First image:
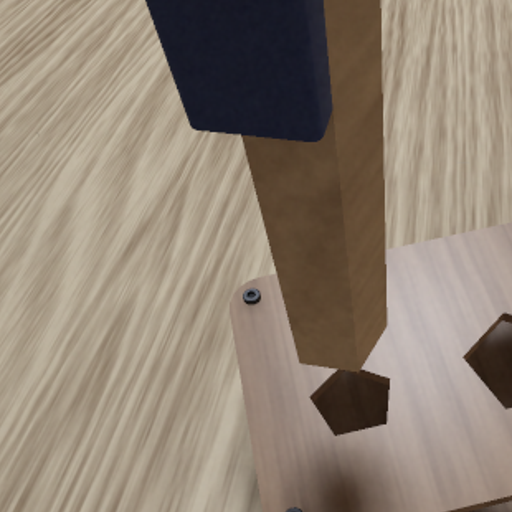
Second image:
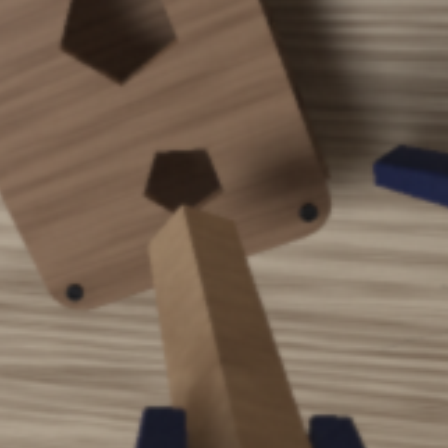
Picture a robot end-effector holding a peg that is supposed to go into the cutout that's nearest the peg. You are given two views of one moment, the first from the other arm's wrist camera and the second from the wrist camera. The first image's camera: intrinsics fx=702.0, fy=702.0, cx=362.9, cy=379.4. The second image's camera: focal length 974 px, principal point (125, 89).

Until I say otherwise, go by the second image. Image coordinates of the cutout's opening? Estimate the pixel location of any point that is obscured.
(182, 181)
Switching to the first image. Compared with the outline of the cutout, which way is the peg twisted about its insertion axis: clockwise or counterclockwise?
It's twisted clockwise.
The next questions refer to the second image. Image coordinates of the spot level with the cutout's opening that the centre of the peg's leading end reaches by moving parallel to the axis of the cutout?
(189, 184)
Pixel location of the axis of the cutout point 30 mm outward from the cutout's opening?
(188, 254)
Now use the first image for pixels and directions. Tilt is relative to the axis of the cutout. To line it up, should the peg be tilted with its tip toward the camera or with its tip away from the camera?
Tilt it 4° with its tip toward the camera.
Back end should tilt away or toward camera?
away
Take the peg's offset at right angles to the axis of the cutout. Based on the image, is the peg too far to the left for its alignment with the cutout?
Yes
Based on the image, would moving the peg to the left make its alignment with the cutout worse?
Yes
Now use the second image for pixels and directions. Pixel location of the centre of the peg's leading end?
(194, 245)
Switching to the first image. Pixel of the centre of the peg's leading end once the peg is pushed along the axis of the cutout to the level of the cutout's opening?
(348, 404)
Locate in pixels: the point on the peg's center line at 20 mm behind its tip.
(327, 262)
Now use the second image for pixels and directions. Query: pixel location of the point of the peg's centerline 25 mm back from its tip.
(212, 318)
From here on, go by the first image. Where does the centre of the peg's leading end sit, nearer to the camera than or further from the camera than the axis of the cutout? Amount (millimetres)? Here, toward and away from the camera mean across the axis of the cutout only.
1.1 mm nearer
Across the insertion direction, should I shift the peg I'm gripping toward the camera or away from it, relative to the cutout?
I should shift it away from the camera.
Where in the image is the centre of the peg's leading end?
(337, 332)
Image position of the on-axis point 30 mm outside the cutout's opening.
(340, 310)
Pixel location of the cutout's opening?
(352, 399)
